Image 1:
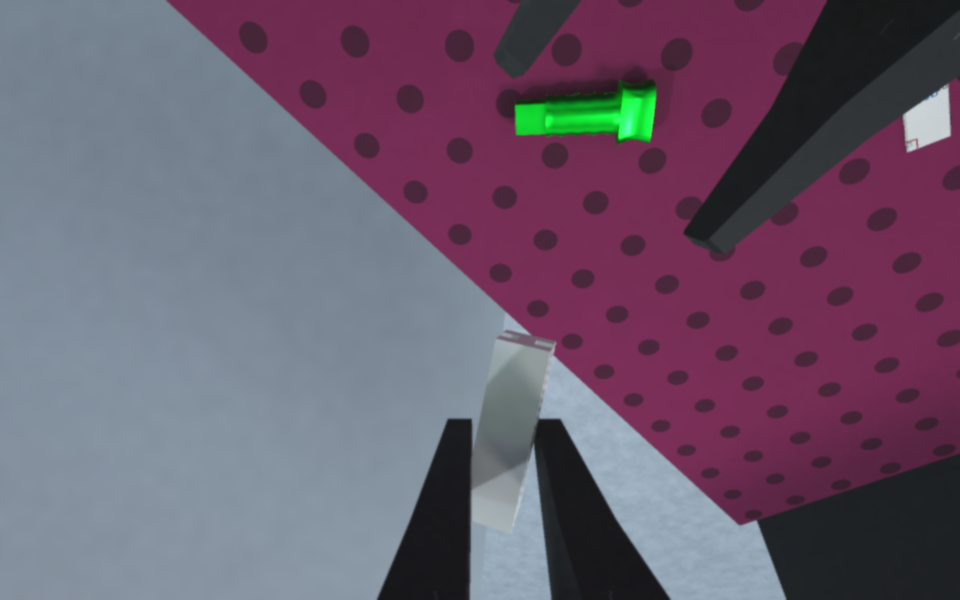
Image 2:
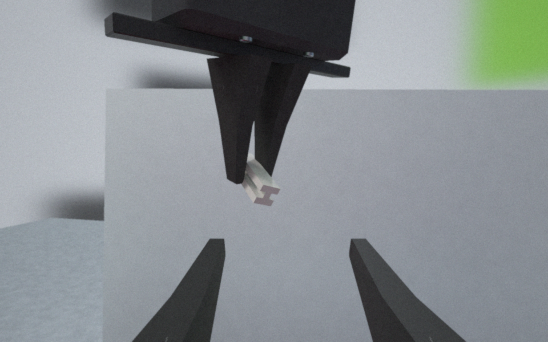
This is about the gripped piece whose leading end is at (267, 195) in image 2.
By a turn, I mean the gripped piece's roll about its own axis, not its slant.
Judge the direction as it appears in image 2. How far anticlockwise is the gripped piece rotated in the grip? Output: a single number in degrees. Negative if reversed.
-14
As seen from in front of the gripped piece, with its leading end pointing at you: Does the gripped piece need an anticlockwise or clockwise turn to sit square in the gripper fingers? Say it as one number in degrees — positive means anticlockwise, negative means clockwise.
14
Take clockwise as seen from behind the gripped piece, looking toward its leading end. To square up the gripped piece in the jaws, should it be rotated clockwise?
yes
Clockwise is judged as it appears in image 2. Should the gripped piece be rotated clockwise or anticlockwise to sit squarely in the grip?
anticlockwise
